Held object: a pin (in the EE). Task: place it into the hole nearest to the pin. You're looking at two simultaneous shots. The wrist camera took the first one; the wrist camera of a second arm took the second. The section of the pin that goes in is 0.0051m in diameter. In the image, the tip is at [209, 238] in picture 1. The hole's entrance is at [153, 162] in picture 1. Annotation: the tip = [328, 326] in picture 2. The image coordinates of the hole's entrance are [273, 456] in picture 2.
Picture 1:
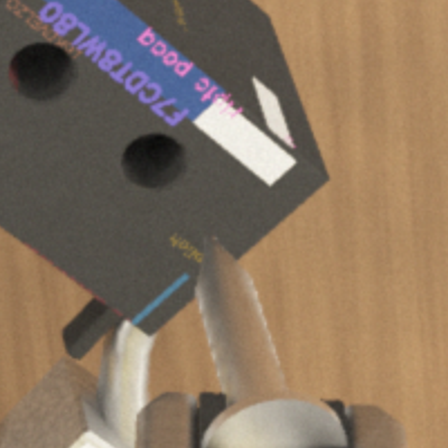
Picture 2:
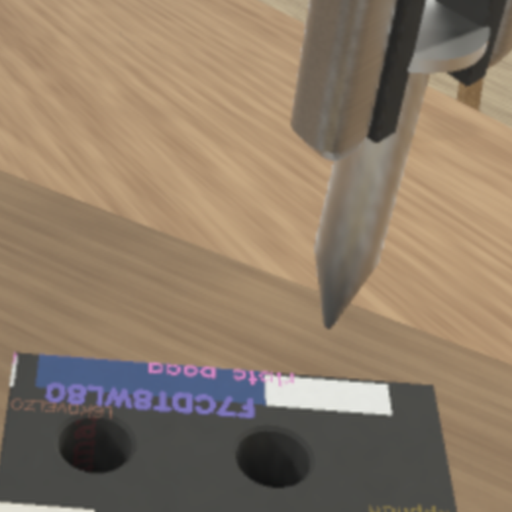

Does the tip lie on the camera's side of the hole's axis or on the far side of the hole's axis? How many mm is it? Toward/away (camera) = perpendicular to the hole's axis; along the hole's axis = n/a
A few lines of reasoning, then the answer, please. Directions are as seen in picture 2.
Picture 2: tip at [328, 326], hole at [273, 456]
Picture 1: tip at [209, 238], hole at [153, 162]
Let g be the gap along the axis, d the offset away from picture 2's camera, and s the offset to the right in picture 2
s ≈ 2.2 mm
In picture 2 it looks 11.1 mm out along the axis: 0.67 g + 0.74 d - 0.01 s = 11.1
In picture 1 it looks 7.7 mm out along the axis: 0.54 g - 0.34 d + 0.77 s = 7.7
Solving: g = 13.1 mm, d = 3.2 mm
Answer: 3.2 mm to the far side
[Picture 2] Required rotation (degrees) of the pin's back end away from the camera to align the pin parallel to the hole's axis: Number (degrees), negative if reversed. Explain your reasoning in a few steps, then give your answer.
If it were straight, the pin would be seen about 48° from end-on
It's seen about 50° from end-on
Its back end leans 50 - 48 = 2° away from the camera, so its tip points towards the camera
Answer: -2
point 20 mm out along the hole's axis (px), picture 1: [176, 285]
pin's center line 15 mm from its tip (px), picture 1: [240, 343]
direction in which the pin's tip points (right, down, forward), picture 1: [-0.13, -0.42, 0.90]
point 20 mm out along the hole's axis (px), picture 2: [308, 281]
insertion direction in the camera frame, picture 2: [-0.04, 0.78, 0.63]
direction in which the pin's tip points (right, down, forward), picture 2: [-0.08, 0.79, 0.61]
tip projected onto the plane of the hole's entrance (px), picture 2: [304, 435]
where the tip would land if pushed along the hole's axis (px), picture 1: [191, 161]
